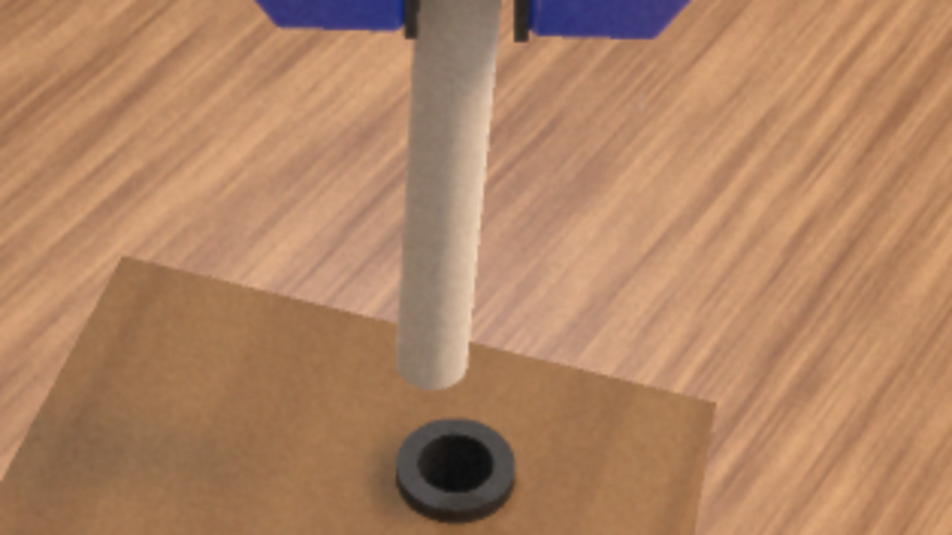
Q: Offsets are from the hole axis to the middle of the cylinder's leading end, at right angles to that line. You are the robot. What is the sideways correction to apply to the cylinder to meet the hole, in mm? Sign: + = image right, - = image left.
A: +1.7 mm
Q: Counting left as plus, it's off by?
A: 1.7 mm
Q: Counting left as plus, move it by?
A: -1.7 mm
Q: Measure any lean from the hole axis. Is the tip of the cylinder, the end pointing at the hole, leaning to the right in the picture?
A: No
